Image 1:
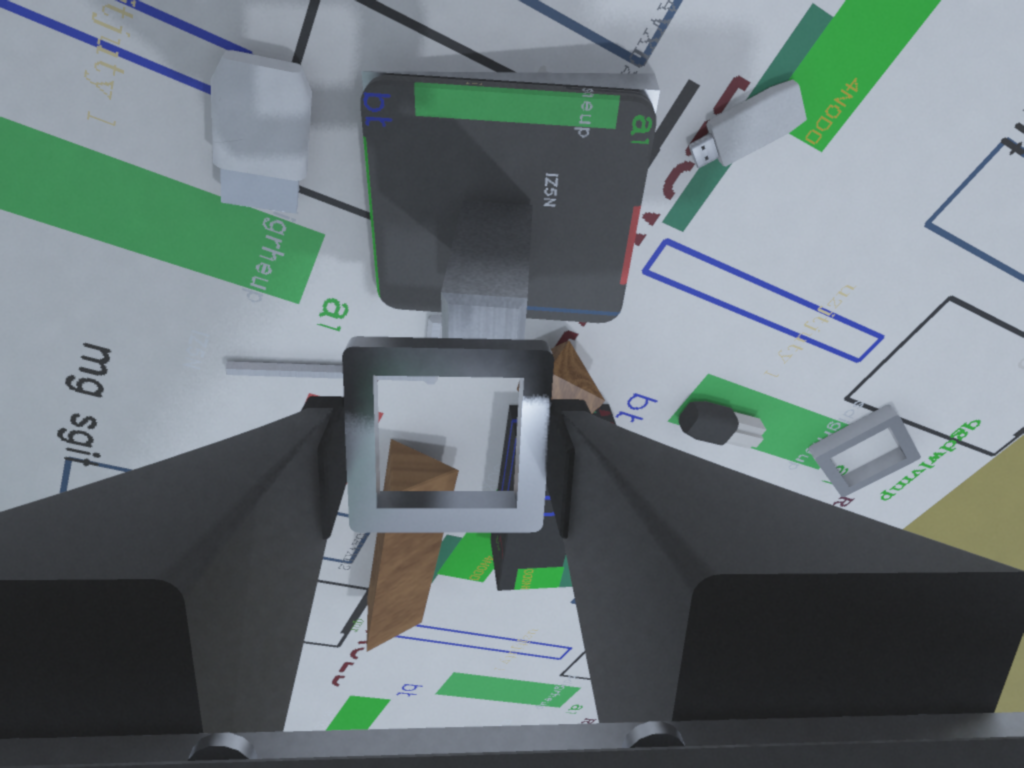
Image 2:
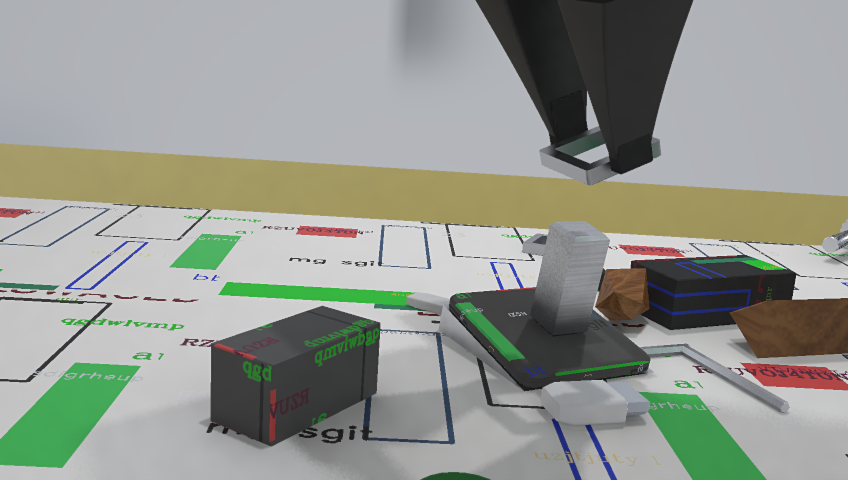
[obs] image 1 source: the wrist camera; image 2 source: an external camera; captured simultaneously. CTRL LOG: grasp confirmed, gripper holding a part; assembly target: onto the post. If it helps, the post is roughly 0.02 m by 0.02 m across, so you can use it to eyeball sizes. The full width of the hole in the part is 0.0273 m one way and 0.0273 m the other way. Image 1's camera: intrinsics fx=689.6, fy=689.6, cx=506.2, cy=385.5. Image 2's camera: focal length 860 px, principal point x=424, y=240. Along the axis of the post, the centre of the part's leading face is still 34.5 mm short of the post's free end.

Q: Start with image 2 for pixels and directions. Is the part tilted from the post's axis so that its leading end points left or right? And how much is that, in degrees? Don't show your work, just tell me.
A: 20 degrees right
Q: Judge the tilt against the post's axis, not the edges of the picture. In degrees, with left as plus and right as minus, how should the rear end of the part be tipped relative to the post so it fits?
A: -20°
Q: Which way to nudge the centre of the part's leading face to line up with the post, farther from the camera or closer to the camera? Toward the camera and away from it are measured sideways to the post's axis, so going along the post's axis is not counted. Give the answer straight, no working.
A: Farther
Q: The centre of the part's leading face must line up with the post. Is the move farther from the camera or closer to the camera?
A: Farther
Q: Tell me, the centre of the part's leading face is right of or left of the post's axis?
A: Right
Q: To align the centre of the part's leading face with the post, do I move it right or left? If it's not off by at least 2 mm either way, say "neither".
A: neither
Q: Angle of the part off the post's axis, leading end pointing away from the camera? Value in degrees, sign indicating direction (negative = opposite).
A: 9
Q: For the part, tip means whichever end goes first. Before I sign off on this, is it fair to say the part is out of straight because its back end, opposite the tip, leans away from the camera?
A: No
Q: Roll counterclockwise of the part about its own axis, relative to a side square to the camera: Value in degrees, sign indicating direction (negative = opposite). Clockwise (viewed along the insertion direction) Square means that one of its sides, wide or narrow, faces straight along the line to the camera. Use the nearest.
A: 33
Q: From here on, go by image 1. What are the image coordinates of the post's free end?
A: x=482, y=335
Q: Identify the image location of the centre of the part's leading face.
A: x=448, y=430
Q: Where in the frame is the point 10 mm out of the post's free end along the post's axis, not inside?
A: x=479, y=361
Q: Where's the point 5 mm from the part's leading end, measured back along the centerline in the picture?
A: x=448, y=440
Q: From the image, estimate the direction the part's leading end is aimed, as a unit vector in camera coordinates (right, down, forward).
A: [-0.07, -0.35, 0.94]
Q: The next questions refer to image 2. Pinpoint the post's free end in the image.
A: x=580, y=228
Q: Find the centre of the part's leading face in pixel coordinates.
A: x=599, y=160
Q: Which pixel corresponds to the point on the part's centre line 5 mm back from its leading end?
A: x=598, y=149
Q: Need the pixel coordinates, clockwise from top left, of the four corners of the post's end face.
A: x=556, y=222, x=584, y=220, x=605, y=234, x=576, y=236
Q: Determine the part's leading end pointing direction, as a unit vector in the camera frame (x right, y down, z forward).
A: [0.22, 0.88, 0.43]
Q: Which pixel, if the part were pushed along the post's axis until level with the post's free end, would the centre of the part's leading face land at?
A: x=582, y=232
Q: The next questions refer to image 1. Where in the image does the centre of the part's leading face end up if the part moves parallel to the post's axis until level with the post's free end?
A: x=465, y=328
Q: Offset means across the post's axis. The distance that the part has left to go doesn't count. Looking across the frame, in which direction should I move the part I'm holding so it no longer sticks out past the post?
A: To the right.
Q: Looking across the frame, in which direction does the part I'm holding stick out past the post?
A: To the left.
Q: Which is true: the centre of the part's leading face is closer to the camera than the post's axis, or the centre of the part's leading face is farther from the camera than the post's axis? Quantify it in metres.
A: 0.001 m closer
